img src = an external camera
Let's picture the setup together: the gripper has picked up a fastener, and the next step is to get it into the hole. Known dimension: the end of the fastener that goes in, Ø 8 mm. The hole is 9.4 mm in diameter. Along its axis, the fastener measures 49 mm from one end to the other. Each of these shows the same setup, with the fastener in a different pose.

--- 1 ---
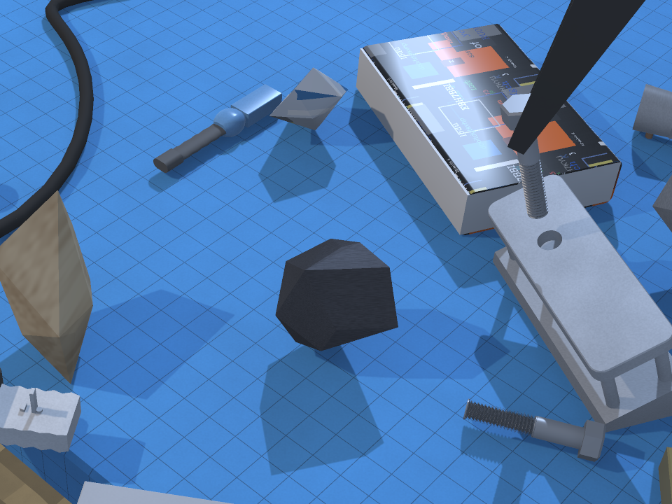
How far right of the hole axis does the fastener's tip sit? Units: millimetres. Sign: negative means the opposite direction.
-2
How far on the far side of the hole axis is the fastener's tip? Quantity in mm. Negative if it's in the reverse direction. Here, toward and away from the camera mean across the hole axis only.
4
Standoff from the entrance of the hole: 12 mm

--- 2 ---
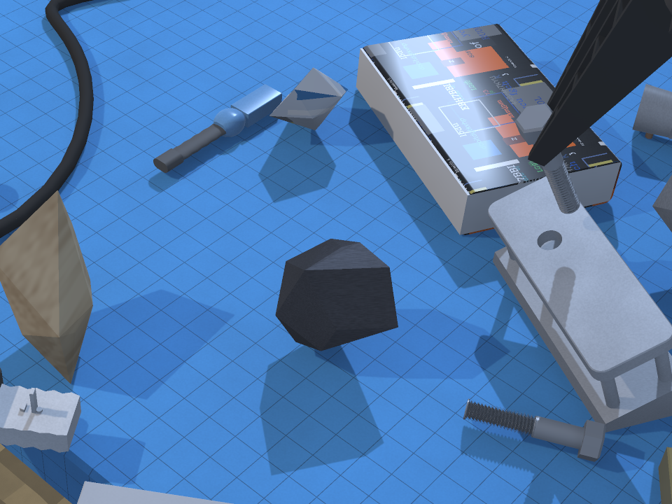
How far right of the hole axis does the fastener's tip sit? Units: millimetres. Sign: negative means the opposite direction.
10
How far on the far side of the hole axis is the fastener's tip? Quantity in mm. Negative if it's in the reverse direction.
5
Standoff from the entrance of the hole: 10 mm

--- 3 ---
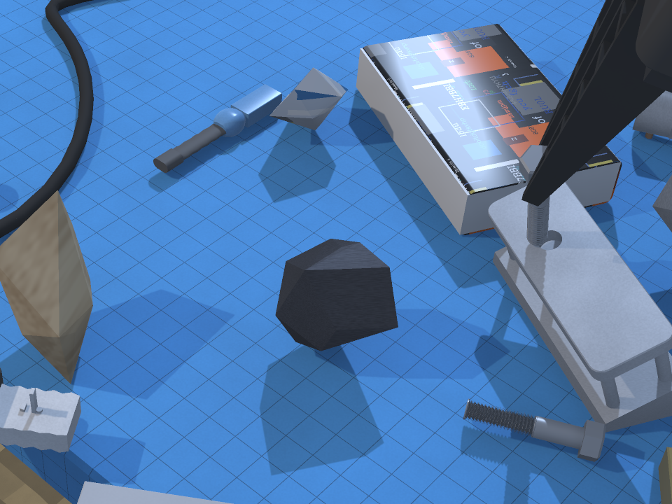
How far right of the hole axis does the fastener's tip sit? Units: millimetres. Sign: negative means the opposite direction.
-4
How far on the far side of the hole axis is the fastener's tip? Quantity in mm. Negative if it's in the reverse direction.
2
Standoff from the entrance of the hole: 1 mm

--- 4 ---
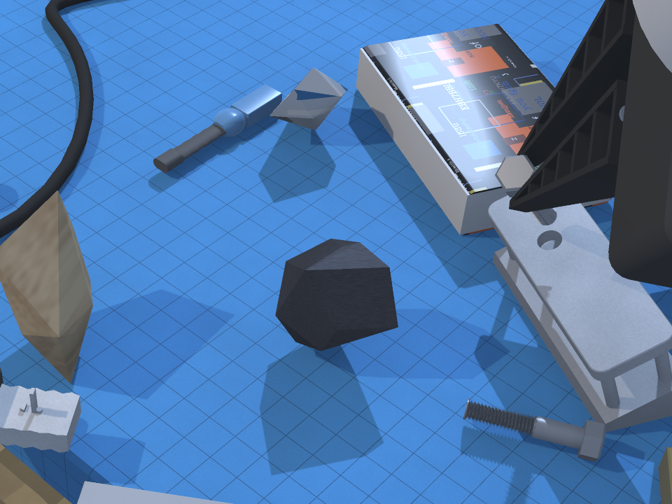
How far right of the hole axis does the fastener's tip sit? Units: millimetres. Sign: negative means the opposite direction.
1
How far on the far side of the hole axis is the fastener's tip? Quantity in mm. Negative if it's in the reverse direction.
3
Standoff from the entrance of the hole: 11 mm

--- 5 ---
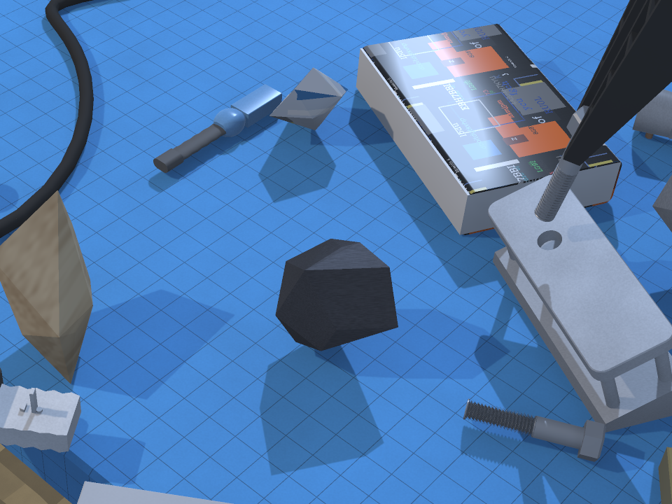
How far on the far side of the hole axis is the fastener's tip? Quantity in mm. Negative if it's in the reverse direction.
2
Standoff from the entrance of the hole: 12 mm

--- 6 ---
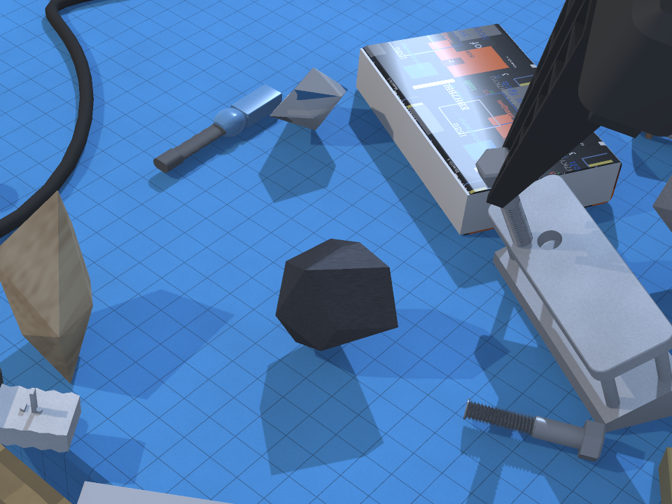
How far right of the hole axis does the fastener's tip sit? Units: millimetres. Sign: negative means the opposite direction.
-10
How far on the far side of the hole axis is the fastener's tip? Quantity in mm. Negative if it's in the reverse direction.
3
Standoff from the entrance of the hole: 1 mm

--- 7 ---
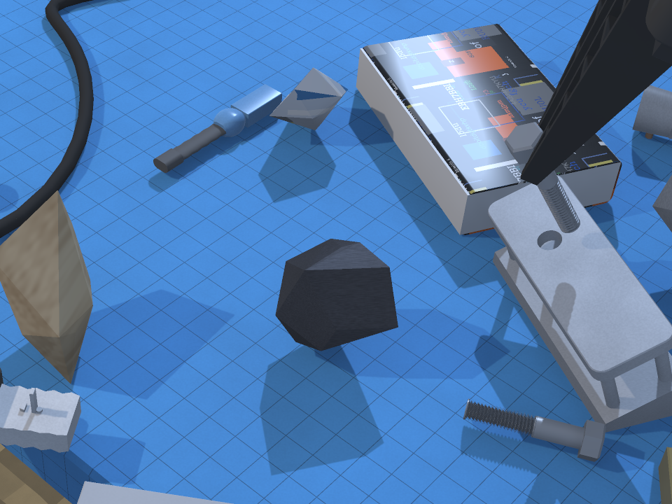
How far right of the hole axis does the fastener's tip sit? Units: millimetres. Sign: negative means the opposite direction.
9
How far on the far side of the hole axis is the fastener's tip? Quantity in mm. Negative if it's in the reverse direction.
-4
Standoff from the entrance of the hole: 10 mm

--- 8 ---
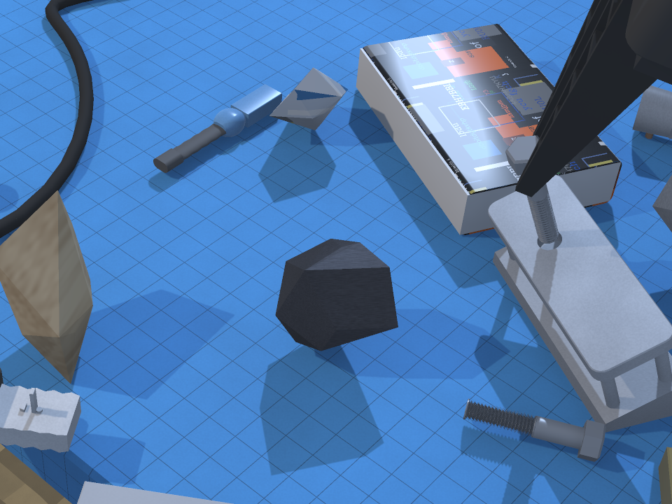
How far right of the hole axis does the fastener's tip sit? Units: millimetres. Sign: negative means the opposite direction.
0
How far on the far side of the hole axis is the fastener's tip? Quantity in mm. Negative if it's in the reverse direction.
0
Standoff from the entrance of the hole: 3 mm
